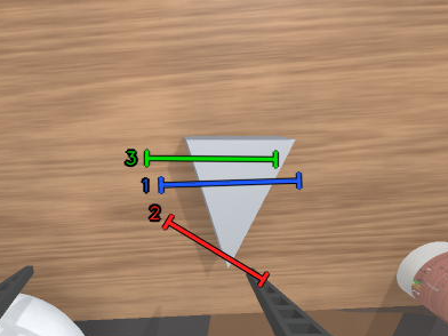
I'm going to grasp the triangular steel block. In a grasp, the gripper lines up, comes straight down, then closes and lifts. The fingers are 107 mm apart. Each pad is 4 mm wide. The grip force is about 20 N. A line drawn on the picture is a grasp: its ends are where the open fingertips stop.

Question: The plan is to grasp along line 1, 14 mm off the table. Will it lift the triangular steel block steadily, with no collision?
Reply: Yes.
